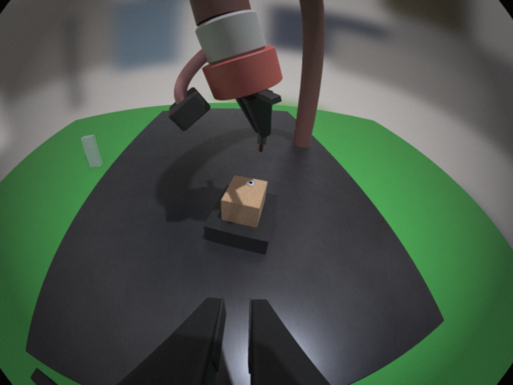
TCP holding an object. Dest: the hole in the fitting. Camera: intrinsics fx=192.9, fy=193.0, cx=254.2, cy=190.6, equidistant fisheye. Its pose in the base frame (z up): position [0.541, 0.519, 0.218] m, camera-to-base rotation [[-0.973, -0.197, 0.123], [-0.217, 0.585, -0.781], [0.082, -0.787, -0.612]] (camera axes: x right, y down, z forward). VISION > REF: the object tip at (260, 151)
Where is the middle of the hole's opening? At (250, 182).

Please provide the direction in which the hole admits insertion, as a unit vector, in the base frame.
[0.00, 0.00, -1.00]

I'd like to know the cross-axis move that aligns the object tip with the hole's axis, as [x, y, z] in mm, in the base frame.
[7.9, 5.5, 0.0]

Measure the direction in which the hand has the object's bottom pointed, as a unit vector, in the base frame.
[0.00, 0.10, -1.00]
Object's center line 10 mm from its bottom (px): (261, 144)
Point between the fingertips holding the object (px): (262, 133)
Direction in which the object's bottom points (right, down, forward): [-0.10, 0.84, 0.53]
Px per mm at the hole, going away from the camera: 0.4
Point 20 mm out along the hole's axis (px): (251, 170)
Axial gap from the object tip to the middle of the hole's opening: 45.9 mm
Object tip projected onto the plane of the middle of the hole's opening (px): (257, 181)
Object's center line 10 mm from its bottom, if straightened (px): (261, 144)
